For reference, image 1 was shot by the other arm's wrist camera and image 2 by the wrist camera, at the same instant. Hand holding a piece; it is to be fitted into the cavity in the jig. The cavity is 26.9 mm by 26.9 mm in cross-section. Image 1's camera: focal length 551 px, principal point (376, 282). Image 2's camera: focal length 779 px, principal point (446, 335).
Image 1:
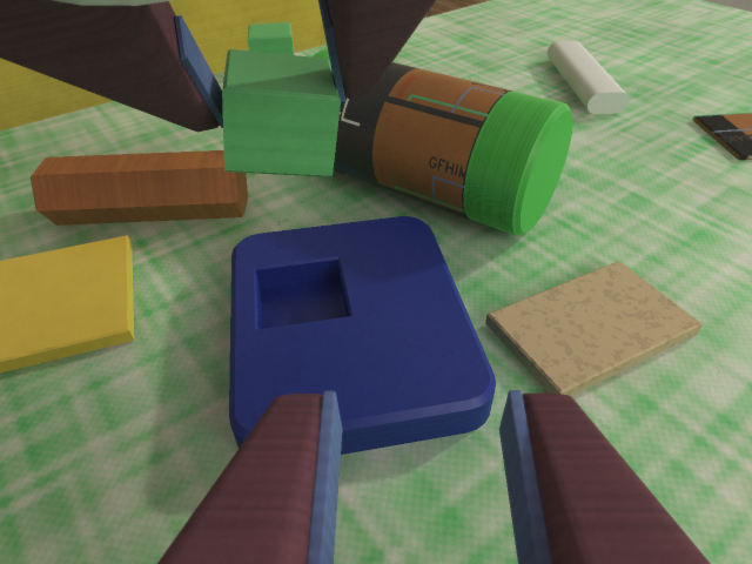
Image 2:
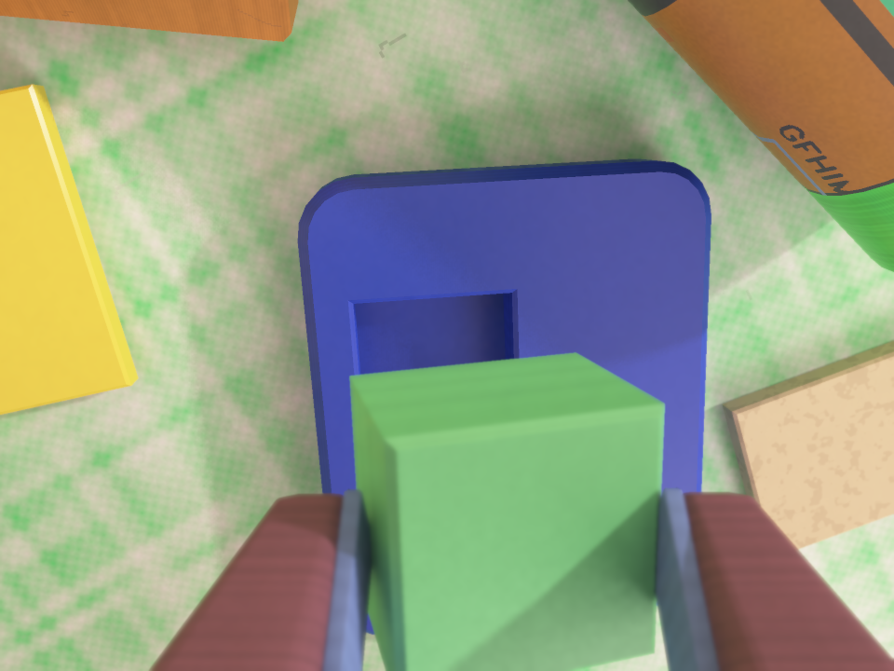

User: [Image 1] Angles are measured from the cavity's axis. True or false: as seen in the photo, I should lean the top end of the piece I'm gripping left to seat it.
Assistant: True
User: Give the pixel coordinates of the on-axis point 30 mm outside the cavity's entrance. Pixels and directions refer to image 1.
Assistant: (288, 210)
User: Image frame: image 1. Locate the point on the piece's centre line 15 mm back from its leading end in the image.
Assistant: (280, 94)
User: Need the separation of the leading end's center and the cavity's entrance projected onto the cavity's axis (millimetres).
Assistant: 46.5
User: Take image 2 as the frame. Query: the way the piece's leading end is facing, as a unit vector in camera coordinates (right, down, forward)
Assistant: [-0.26, -0.22, 0.94]
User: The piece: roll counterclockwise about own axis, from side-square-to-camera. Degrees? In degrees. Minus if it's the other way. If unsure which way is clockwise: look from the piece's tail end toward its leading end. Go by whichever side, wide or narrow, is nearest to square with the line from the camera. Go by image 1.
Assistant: 3
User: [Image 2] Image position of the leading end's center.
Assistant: (467, 470)
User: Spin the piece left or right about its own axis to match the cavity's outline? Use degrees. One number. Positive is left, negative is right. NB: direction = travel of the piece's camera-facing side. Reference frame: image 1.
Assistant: -1
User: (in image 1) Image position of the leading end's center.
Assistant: (278, 151)
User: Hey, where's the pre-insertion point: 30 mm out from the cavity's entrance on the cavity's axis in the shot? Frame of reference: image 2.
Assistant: (457, 441)
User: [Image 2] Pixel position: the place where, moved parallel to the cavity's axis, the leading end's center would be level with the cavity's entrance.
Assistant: (433, 357)
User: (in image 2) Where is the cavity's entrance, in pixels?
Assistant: (437, 375)
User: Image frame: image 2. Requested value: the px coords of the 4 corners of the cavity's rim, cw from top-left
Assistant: (353, 304), (512, 293), (517, 441), (365, 454)
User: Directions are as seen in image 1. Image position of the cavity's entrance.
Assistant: (300, 290)
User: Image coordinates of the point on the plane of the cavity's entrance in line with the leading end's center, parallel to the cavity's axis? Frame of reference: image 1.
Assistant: (297, 283)
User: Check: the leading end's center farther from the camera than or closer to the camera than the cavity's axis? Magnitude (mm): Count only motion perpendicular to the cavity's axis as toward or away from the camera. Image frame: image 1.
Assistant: 3.2 mm farther
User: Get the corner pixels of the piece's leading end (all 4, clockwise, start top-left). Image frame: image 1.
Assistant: (232, 127), (320, 133), (328, 177), (228, 171)
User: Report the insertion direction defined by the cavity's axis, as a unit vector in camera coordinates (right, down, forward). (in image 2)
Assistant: [-0.10, -0.25, 0.96]
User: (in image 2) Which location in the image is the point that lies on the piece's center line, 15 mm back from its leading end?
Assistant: (512, 531)
